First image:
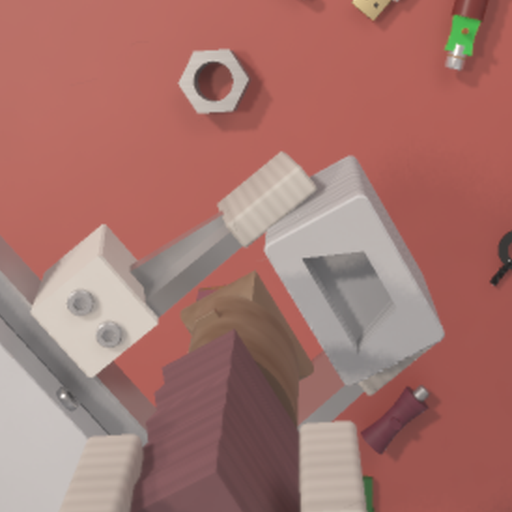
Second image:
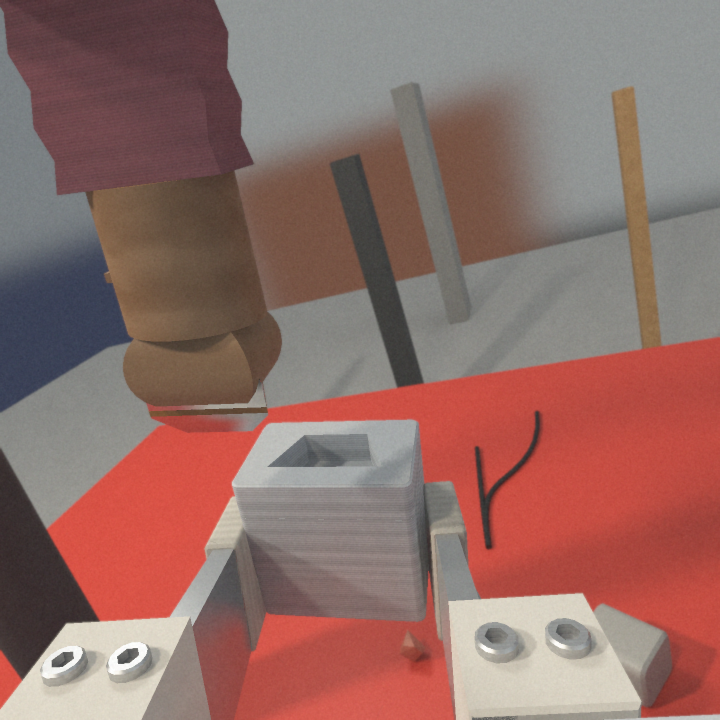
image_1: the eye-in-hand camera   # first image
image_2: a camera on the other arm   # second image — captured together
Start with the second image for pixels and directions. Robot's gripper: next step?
Shift the gripped object 15.8 mm right and 9.4 mm away from the camera. Then slide it straight in.
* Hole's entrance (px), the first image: [355, 293]
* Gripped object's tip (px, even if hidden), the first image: [250, 313]
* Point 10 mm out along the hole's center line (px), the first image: [358, 314]
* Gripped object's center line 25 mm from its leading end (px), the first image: [243, 378]
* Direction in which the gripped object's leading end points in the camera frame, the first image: [0.05, -0.25, 0.97]
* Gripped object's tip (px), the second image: [225, 423]
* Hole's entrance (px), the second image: [329, 449]
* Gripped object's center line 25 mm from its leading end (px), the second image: [182, 262]
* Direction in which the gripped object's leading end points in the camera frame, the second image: [0.13, 0.90, 0.41]
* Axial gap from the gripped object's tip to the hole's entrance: 15.2 mm
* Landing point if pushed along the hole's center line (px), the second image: [246, 502]
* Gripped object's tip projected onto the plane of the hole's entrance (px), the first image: [253, 282]
